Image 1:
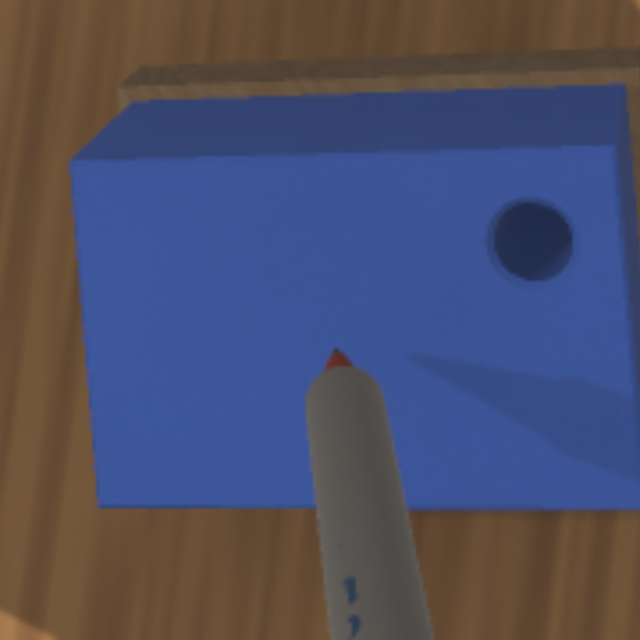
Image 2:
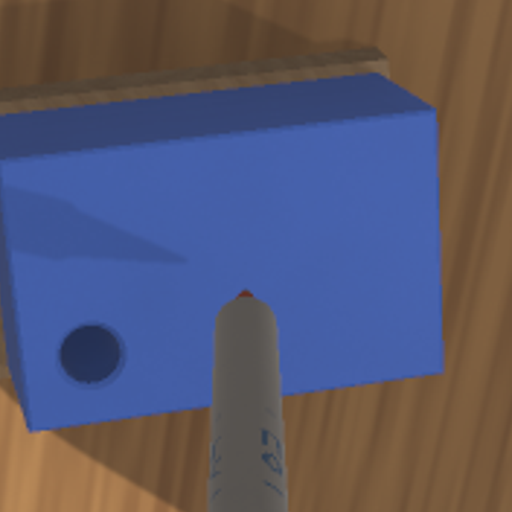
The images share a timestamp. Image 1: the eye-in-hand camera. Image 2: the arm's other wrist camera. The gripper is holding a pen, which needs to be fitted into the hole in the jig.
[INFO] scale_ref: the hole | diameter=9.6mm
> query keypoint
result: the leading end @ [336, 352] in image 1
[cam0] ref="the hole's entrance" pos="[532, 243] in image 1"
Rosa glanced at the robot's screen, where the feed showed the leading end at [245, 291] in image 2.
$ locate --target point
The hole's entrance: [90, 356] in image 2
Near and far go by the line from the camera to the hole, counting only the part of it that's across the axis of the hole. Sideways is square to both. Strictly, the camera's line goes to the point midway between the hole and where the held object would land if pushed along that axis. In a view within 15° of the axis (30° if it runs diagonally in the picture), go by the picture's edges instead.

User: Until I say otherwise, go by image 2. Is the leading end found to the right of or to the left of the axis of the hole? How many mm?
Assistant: right, 25.6 mm
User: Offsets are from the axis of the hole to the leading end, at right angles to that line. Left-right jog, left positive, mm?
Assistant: 25.6 mm
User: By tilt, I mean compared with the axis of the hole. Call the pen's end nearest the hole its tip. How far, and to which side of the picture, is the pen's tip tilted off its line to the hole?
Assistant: 11° to the right
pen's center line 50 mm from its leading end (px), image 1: [365, 532]
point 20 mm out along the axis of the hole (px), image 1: [519, 297]
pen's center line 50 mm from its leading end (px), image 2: [246, 407]
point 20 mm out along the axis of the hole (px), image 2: [110, 399]
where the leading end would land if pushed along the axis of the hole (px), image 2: [233, 276]
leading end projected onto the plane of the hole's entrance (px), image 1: [347, 328]
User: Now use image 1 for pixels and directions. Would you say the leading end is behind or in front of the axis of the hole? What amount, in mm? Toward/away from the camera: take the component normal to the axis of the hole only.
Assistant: behind, 18.9 mm
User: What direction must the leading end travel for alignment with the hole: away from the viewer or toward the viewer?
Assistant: toward
